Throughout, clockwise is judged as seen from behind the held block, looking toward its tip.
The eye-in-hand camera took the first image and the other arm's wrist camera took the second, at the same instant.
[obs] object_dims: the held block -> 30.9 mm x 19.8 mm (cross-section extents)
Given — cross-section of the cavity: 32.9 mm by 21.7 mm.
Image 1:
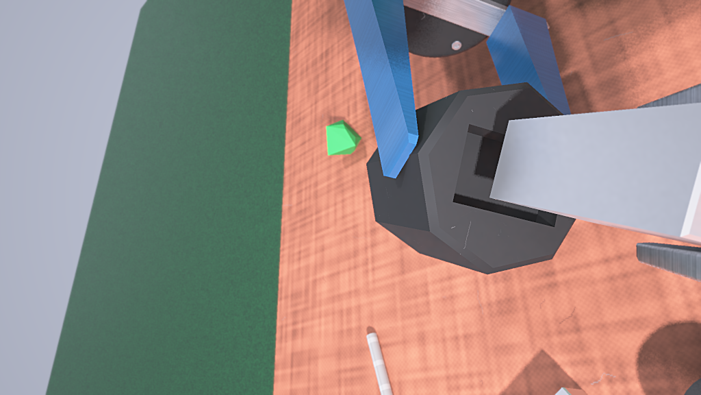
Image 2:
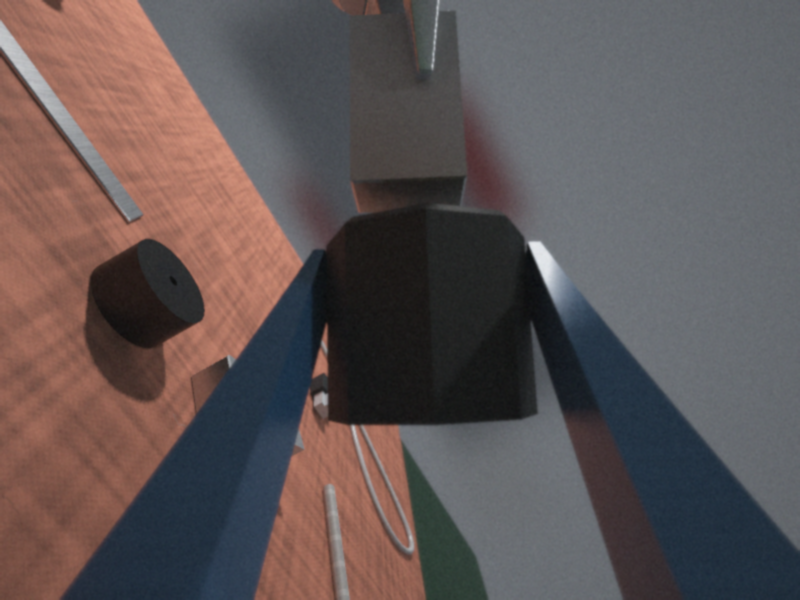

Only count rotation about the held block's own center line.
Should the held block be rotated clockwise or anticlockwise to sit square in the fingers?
Anticlockwise

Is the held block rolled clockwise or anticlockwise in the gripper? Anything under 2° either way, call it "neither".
Clockwise
